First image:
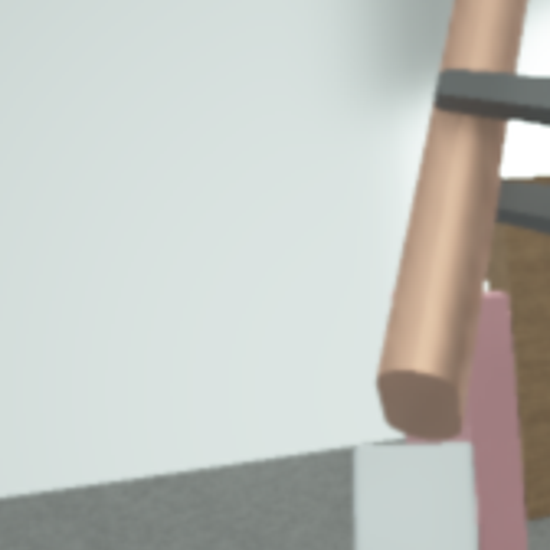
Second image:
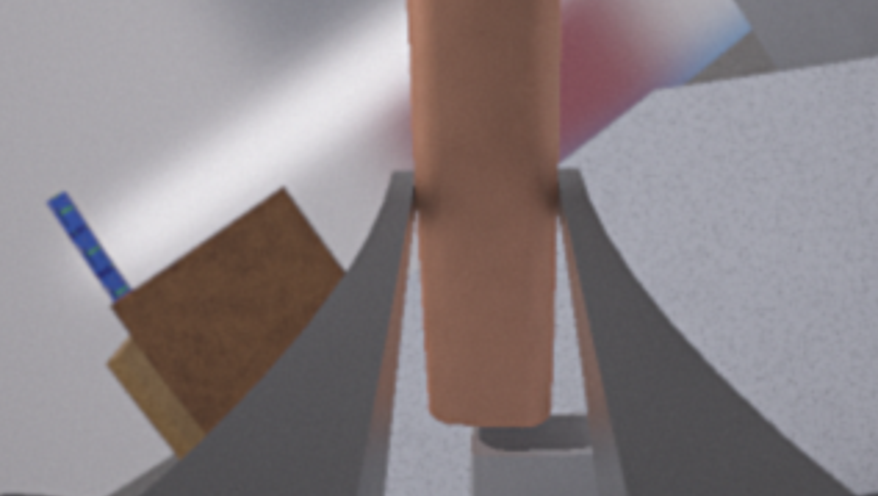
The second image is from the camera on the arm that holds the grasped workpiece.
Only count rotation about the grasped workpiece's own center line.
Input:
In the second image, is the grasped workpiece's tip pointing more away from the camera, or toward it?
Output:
away

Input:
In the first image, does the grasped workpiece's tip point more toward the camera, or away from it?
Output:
toward

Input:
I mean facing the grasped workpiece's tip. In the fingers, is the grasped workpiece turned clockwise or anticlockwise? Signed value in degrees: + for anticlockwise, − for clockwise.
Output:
3.7

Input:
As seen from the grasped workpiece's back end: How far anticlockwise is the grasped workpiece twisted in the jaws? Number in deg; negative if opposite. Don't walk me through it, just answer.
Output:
-3.7
